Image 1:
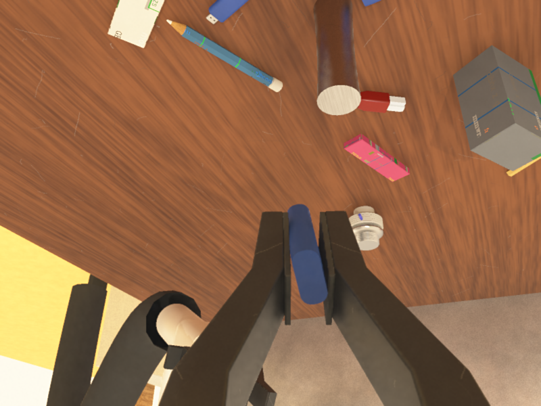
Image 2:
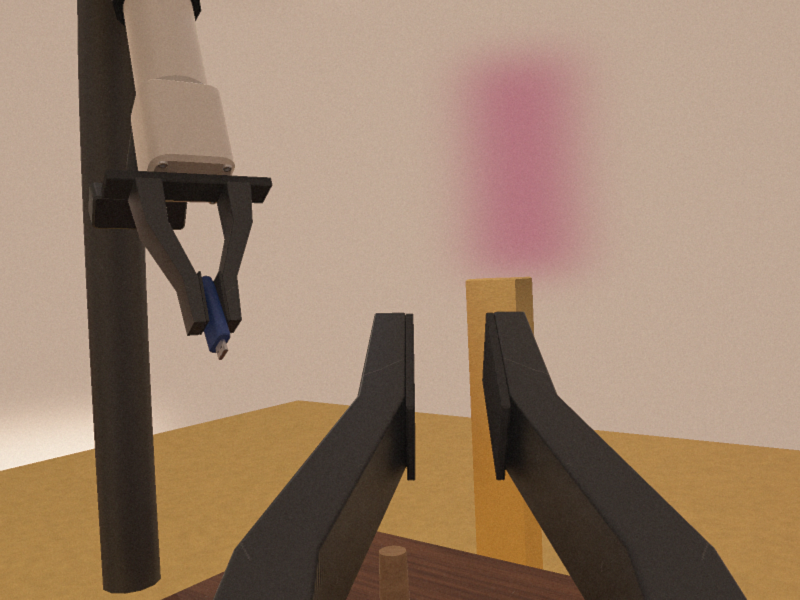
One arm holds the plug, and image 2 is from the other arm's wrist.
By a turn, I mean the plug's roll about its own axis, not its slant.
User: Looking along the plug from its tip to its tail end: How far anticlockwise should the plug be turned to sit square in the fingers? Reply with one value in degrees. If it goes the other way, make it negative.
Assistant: 13
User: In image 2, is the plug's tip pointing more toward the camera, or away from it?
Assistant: Toward
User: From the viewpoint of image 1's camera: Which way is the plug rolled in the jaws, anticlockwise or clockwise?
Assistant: Anticlockwise
